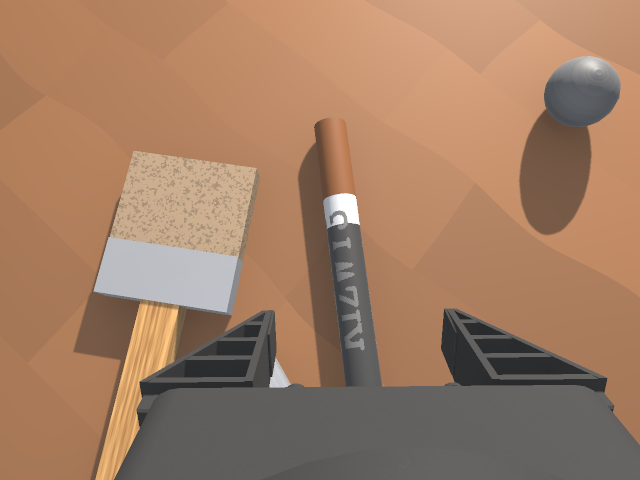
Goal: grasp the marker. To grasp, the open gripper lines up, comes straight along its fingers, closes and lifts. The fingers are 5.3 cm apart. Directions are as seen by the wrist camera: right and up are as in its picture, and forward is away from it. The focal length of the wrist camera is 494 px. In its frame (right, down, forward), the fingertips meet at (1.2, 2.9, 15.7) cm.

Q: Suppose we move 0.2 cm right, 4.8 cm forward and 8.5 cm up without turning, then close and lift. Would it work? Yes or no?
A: No

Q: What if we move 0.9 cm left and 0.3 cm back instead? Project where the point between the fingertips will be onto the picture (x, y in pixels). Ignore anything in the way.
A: (329, 331)

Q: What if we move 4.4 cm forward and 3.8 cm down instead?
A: (350, 404)
